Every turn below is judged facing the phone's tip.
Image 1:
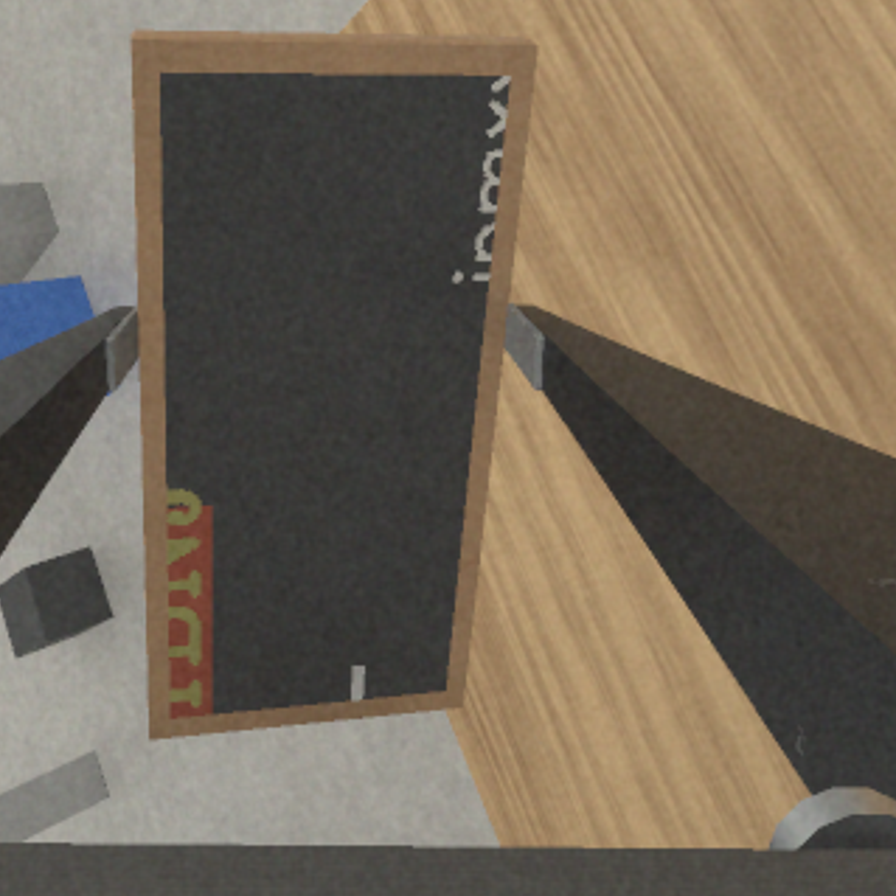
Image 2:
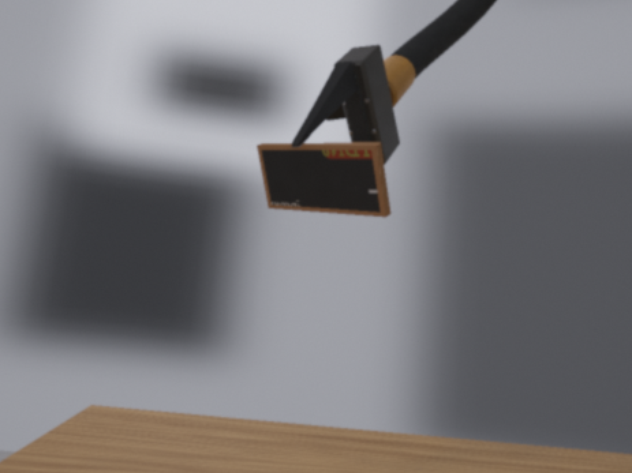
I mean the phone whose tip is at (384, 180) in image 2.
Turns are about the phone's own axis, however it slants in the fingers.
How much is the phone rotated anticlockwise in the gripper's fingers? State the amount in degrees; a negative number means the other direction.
-11
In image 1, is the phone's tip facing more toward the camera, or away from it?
away
